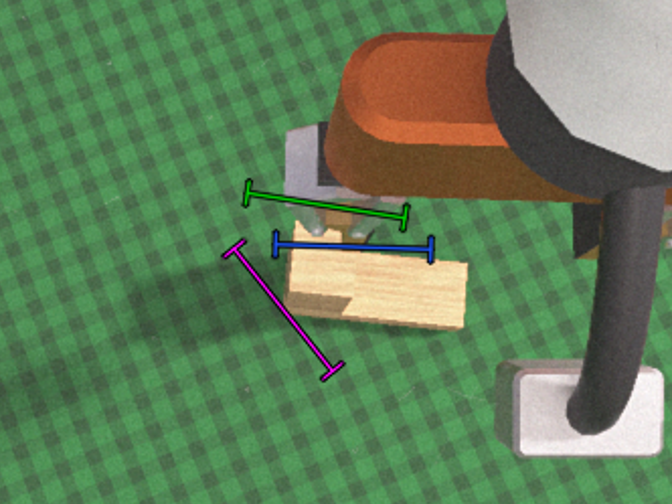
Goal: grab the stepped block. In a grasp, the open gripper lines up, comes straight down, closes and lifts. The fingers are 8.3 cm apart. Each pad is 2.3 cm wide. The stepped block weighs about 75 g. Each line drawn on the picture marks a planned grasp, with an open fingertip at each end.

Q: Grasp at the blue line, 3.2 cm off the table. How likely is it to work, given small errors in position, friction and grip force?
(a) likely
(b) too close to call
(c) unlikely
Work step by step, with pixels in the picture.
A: Open fingertips: (275, 244) and (430, 249)
Way in: clear.
The fingers overlap it by 4.3 cm from their tips.
Width at the pads: 3.2 cm
Once gripped, the pads press on it head-on.
Weight: about 75 g
Center of mass: (346, 279), 2.2 cm horizontally from the middle of where it's gripped
The pads can hold that.
Answer: a
